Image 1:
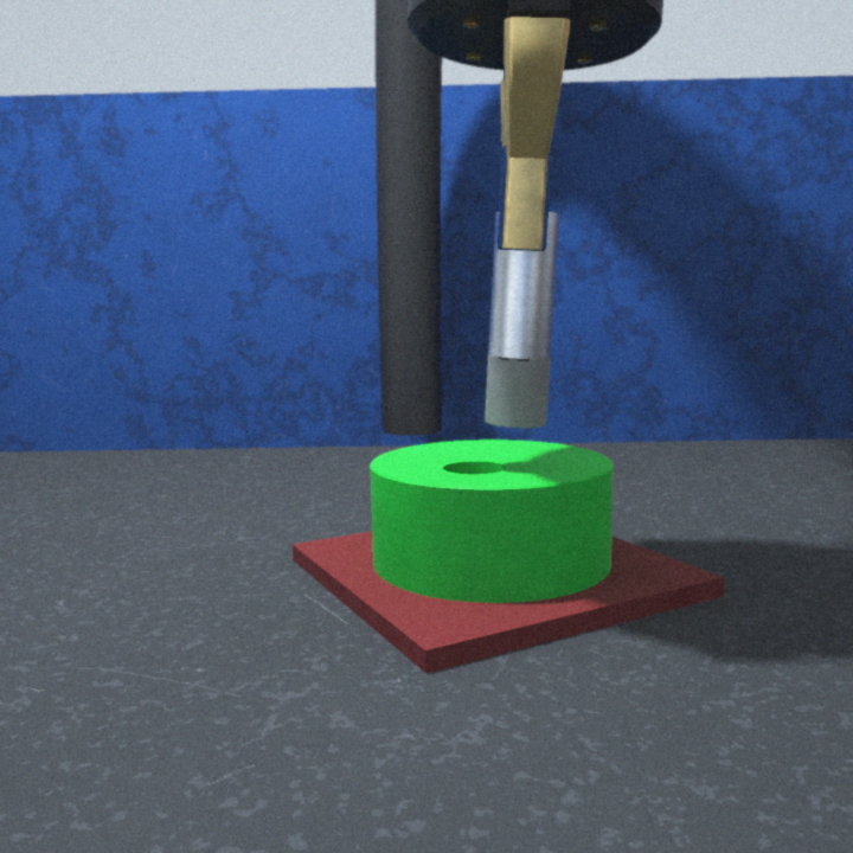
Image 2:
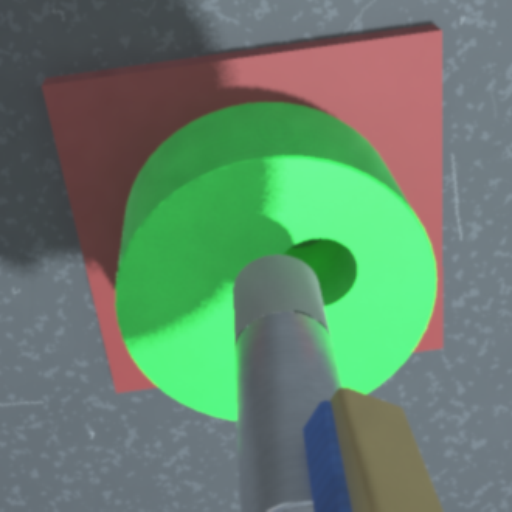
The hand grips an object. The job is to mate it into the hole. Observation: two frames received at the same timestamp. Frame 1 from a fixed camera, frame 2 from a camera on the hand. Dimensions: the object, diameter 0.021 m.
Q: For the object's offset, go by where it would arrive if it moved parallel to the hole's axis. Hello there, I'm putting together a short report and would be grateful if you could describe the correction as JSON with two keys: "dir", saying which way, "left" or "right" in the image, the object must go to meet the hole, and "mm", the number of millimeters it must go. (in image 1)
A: {"dir": "left", "mm": 14.2}

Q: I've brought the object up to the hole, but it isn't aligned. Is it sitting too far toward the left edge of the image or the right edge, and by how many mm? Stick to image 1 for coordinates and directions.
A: The right edge, 14.2 mm

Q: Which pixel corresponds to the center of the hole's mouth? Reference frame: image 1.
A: (474, 467)

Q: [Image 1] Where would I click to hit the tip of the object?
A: (515, 423)

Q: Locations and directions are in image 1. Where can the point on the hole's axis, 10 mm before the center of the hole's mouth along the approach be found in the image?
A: (474, 439)

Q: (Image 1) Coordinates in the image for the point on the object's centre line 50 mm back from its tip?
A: (524, 275)

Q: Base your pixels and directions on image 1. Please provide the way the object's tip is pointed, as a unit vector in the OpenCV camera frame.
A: [-0.04, 0.98, 0.17]

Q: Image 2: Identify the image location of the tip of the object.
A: (275, 291)

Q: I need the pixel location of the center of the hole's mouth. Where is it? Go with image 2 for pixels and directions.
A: (316, 273)

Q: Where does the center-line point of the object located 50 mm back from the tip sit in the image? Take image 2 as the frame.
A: (296, 450)

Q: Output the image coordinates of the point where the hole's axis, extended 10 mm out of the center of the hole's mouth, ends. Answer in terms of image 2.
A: (323, 296)

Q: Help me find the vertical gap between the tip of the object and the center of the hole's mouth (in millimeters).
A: 15.5 mm

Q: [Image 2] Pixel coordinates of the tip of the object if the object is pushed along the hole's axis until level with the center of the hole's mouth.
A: (268, 256)

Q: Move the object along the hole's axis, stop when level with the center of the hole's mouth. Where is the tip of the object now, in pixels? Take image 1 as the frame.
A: (515, 467)
